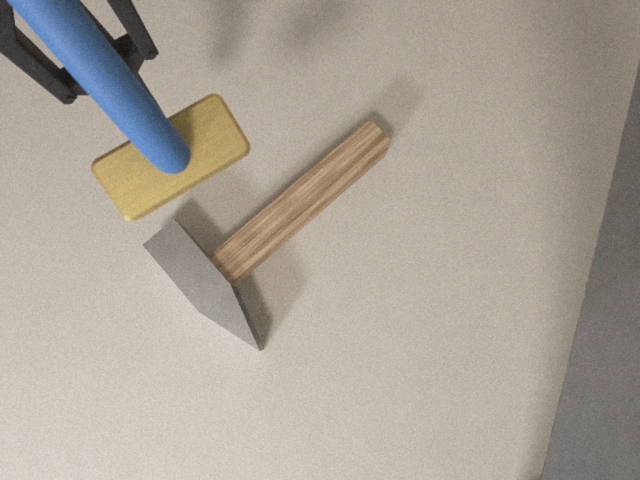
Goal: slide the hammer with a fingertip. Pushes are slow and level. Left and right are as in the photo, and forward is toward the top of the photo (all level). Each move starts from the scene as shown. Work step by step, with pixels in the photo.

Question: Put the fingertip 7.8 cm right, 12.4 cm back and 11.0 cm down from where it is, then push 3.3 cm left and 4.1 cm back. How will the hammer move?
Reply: Center of mass: (211, 273)
Path: (282, 322) to (239, 375)
Looking along the push, its line passes 6.7 cm left of the center of mass.
Pushing on the left turns it clockwise.
Answer: It slides, and turns clockwise by about 20° (seen from above).

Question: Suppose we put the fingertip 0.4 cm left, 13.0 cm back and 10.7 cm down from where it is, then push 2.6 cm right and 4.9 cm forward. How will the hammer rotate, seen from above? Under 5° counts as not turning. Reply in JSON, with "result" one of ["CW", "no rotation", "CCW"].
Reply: Center of mass: (211, 273)
Path: (178, 330) to (213, 267)
Looking along the push, its line passes 0.3 cm left of the center of mass.
That leaves almost no lever to turn it.
Answer: {"result": "no rotation"}
